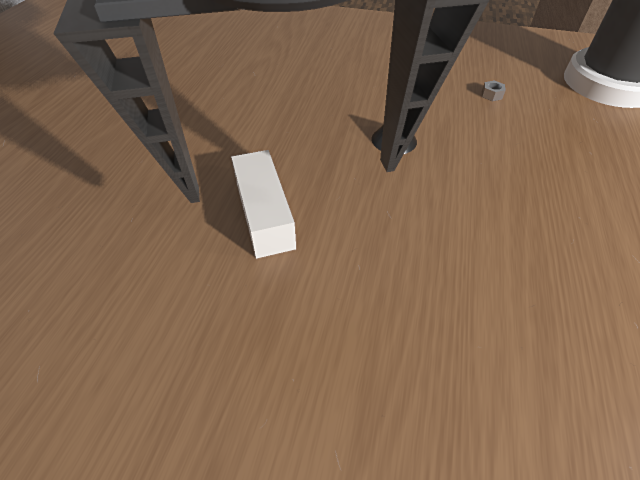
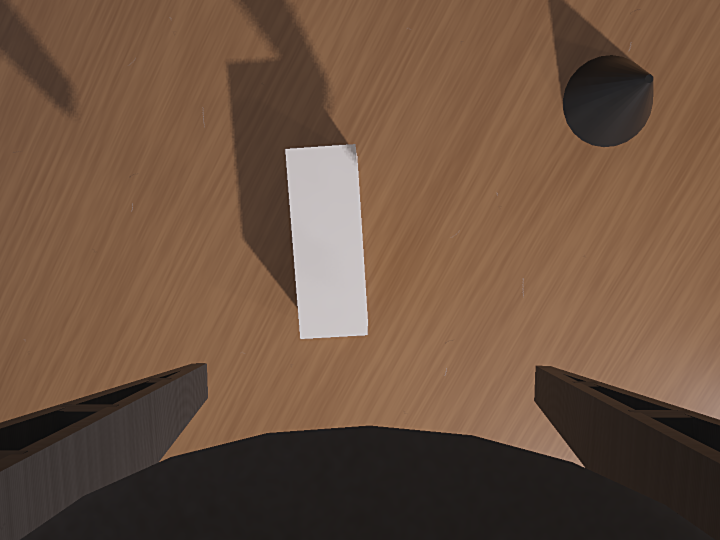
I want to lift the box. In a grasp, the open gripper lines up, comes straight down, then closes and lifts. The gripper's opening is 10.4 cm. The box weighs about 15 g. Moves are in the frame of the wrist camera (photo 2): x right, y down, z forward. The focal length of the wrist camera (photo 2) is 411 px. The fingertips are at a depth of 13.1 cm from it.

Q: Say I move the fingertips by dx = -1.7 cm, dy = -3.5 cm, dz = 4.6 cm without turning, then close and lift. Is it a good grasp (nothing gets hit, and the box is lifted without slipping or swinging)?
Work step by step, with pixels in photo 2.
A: Open fingertips: [208, 271] and [449, 272]
Their height above the table: 1.9 cm
Way in: clear.
The fingers overlap it by 0.8 cm from their tips.
Width at the pads: 2.8 cm
Once gripped, the pads press on it head-on.
Weight: about 15 g
Center of mass: [330, 242], 1.2 cm horizontally from the middle of where it's gripped
The pads can hold that.
Answer: Yes
